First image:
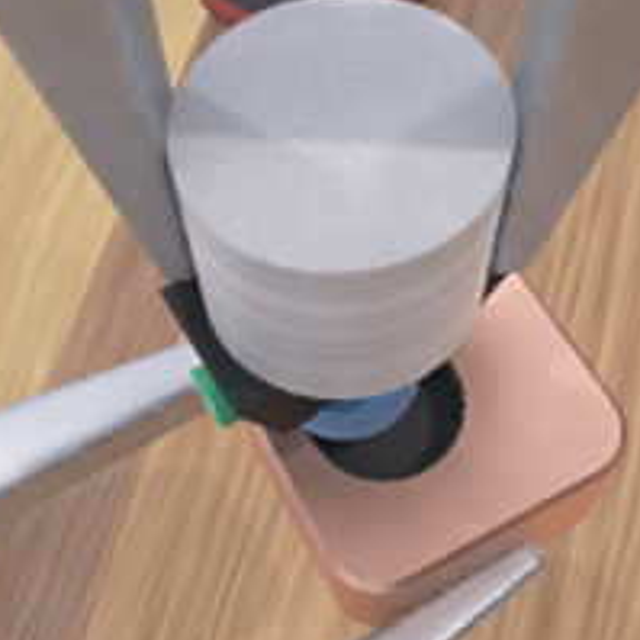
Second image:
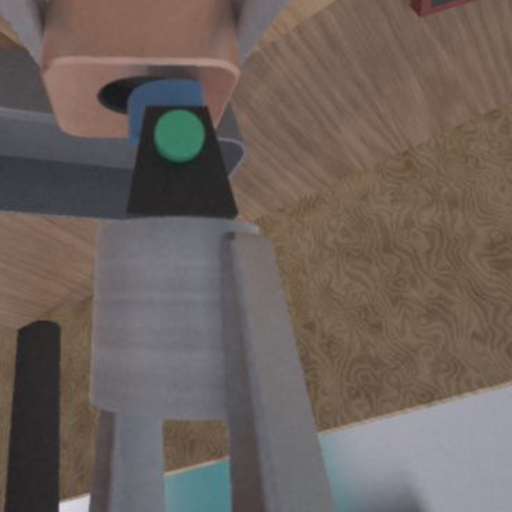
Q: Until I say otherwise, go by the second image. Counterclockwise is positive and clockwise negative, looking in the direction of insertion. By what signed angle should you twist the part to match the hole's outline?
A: -3°

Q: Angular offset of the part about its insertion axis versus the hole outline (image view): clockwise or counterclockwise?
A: counterclockwise

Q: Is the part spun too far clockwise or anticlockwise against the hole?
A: anticlockwise

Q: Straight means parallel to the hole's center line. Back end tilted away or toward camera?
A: away

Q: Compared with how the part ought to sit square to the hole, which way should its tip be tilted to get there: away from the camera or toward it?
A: Away from the camera

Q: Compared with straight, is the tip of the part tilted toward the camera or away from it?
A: The tip is tilted 2° toward the camera.

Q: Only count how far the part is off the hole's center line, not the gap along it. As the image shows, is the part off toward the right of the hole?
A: Yes

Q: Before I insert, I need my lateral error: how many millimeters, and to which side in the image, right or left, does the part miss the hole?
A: 6.9 mm, right

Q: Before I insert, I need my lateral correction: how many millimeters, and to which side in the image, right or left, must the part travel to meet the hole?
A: 6.9 mm, left

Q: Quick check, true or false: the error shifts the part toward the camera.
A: True
